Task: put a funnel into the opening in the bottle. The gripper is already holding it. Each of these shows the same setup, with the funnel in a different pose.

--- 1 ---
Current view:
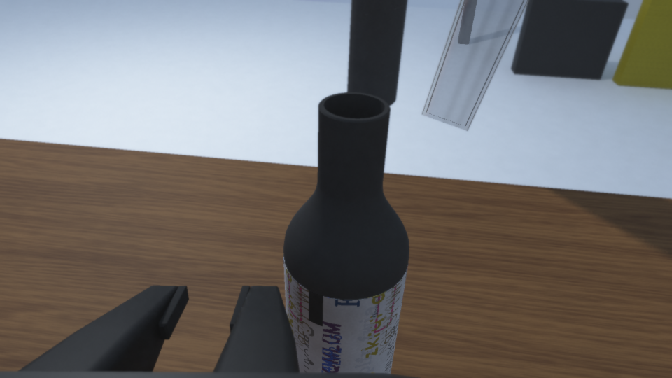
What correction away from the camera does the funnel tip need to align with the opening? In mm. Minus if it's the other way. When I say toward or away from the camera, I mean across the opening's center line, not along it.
11
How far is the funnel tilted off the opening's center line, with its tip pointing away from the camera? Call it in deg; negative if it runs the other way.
-23
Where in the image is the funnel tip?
(444, 122)

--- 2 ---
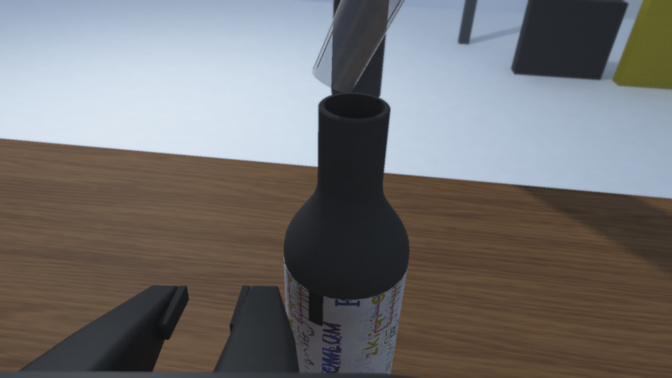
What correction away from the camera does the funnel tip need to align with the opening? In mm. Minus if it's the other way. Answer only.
1
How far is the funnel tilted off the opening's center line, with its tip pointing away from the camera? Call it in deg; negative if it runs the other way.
-2
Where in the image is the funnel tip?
(332, 80)

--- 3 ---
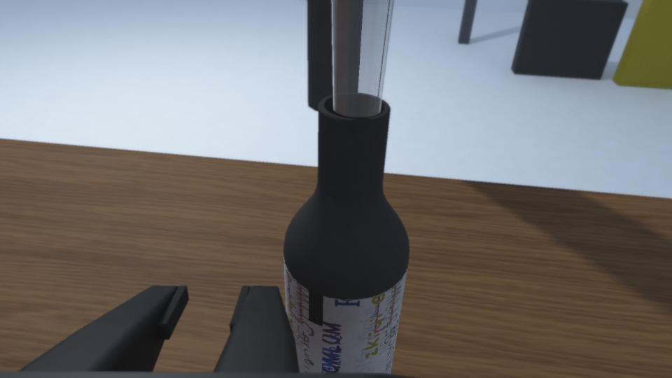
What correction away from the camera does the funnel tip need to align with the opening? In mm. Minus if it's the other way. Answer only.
10
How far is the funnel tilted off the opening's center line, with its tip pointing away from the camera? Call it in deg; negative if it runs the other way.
-5
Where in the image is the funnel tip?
(356, 109)

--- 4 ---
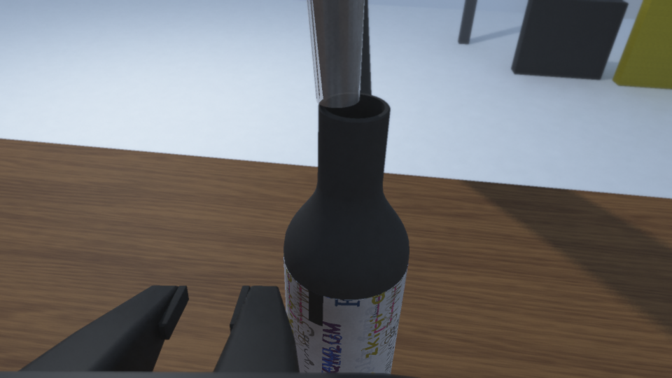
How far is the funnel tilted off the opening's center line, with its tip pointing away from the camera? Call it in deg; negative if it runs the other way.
-1
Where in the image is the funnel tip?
(337, 99)

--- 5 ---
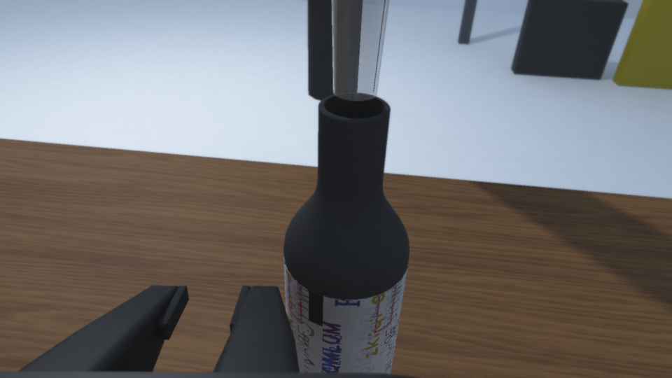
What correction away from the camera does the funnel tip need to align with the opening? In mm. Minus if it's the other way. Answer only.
0
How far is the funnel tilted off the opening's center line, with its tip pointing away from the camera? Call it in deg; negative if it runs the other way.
0
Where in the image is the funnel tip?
(355, 92)

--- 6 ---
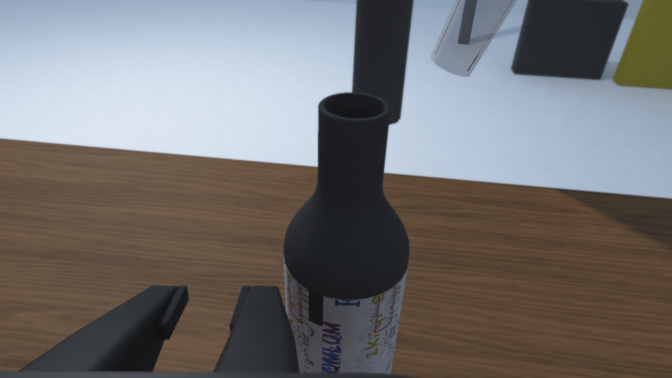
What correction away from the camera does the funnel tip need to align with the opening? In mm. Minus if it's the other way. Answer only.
-8
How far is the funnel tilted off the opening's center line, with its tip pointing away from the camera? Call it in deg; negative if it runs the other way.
2
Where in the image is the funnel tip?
(450, 65)

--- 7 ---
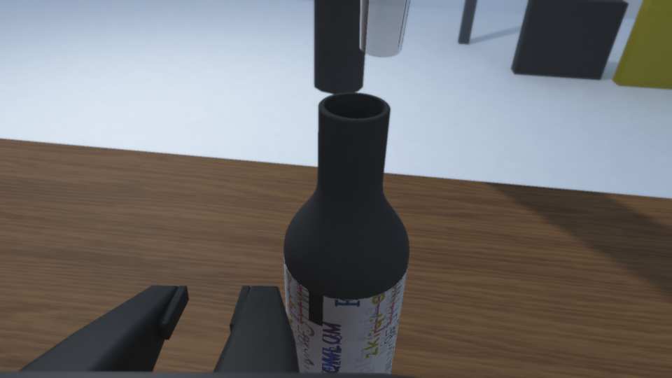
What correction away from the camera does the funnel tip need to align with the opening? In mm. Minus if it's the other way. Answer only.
-11
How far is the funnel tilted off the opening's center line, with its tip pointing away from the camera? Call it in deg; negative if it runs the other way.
10
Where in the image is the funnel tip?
(380, 47)

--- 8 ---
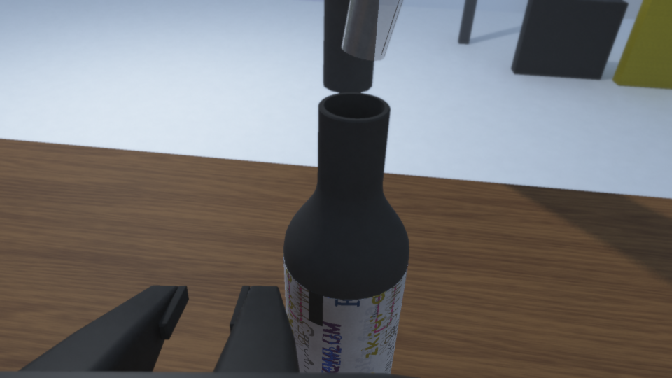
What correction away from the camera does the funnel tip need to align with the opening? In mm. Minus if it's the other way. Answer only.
-5
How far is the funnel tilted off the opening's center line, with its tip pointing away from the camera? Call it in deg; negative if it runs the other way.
0
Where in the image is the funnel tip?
(363, 52)
